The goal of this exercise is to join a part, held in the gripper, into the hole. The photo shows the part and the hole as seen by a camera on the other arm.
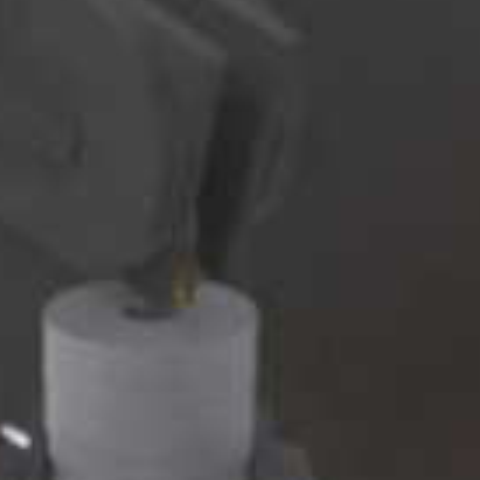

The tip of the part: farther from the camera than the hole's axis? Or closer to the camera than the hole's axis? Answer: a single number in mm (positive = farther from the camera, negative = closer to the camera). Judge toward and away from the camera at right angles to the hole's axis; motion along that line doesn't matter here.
-0.5
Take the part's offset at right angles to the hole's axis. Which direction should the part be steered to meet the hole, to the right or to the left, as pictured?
It should be steered to the left.
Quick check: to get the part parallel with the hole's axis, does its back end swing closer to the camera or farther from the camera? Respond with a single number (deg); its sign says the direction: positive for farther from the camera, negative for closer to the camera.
15
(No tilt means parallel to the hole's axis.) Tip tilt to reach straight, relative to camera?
15° toward the camera.
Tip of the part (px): (179, 298)
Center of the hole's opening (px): (150, 310)
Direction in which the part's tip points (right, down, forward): [0.05, 0.81, 0.58]
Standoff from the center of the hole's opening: 1.1 mm
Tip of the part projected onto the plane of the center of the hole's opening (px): (179, 312)
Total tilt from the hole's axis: 15°
